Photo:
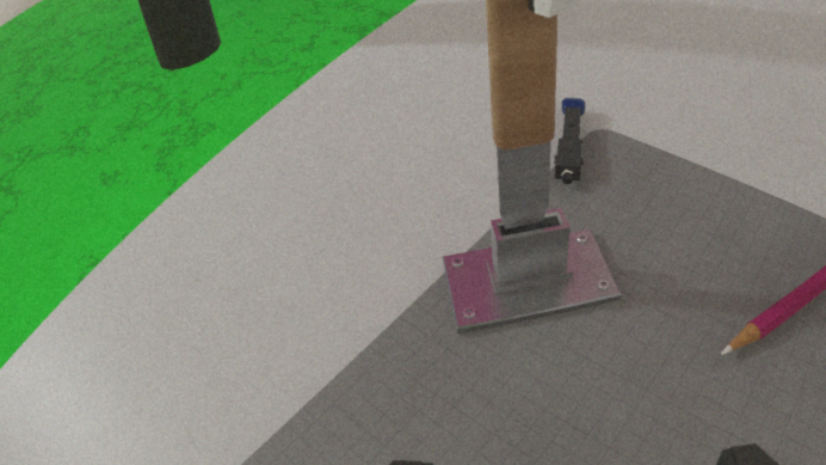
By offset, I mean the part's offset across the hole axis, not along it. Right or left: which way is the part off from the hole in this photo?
It's off to the left.
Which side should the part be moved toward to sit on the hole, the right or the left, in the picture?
right
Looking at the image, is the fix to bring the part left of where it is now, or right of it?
The fix is to bring it right.
